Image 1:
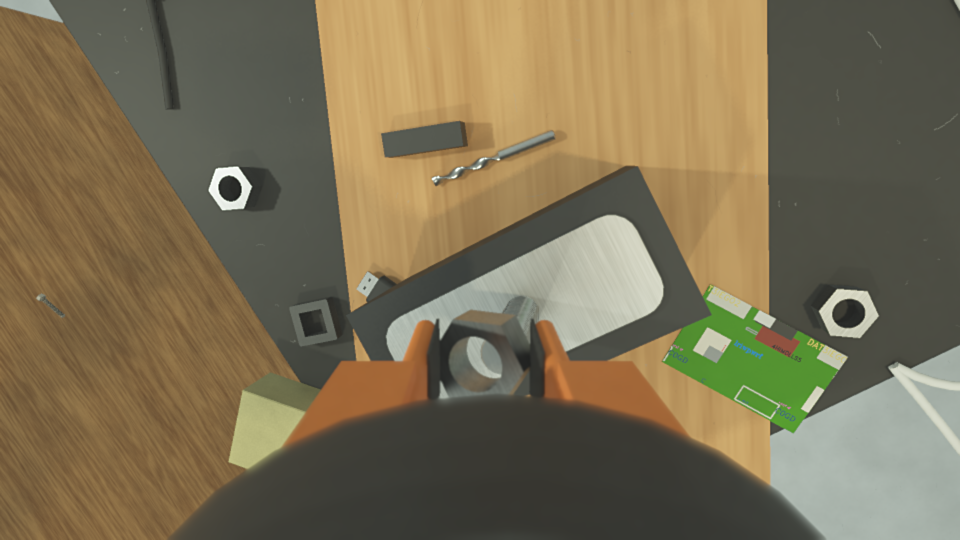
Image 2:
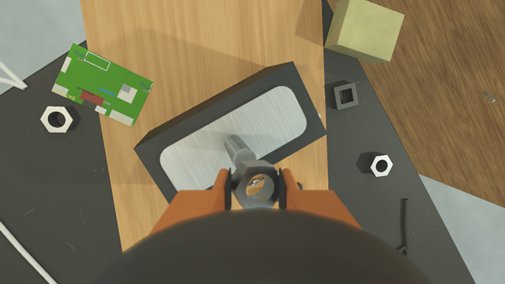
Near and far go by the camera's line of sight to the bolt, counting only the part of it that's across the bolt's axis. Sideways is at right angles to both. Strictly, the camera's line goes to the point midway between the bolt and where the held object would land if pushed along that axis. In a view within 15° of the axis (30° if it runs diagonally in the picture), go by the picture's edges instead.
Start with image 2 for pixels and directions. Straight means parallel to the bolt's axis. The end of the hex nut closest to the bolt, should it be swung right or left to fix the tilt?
It should be swung right.
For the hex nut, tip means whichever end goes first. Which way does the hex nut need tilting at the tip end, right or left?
Right
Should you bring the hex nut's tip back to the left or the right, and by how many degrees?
The right, 12°
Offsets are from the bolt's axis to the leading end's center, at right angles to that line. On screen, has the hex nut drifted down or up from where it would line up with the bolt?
Down
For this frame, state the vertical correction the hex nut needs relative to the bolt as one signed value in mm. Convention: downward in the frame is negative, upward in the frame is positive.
+7 mm
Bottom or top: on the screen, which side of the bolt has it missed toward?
bottom
